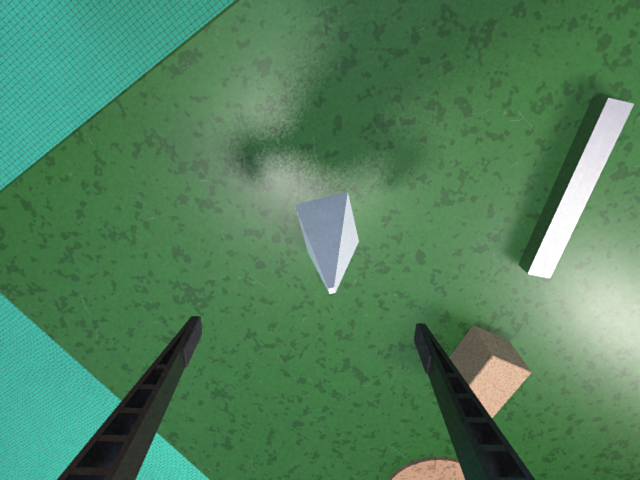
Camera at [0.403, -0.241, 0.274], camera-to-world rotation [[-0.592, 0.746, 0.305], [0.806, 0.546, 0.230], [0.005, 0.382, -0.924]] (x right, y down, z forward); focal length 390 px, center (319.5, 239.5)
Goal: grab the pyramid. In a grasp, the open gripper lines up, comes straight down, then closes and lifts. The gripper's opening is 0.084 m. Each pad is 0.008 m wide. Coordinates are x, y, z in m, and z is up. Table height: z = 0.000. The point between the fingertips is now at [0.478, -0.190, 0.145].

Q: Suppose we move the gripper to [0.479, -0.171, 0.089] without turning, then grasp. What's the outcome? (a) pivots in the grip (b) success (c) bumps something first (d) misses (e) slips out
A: b
